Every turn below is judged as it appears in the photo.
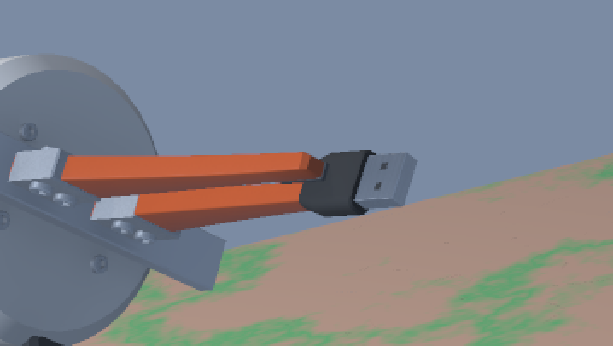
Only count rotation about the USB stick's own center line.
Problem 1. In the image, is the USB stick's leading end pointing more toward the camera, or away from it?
Toward
